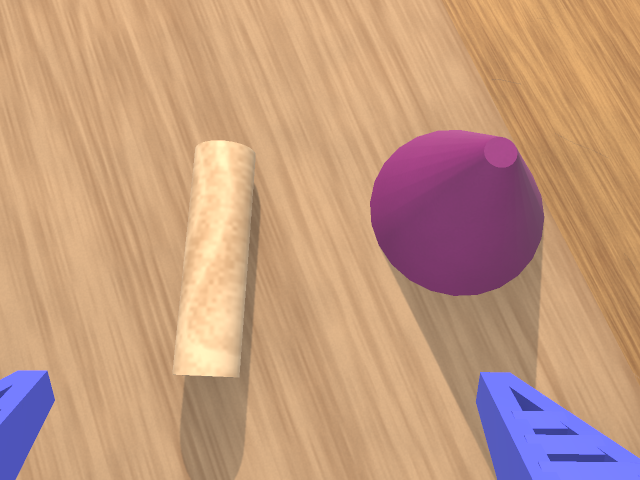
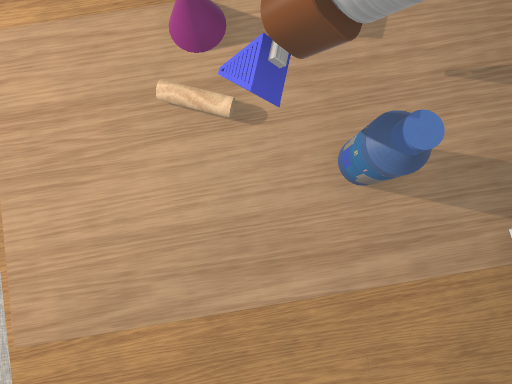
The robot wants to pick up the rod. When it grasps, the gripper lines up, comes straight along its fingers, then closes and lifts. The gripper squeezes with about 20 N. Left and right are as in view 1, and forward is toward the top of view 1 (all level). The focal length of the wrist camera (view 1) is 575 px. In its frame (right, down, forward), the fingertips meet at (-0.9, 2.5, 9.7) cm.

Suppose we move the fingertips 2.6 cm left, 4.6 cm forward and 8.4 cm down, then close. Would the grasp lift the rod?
No.

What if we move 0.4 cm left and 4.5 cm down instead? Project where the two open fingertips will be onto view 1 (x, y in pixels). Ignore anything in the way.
(117, 385) and (412, 386)

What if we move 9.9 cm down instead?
(186, 385) and (401, 386)

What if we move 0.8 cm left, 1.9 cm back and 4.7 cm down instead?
(98, 467) and (397, 468)
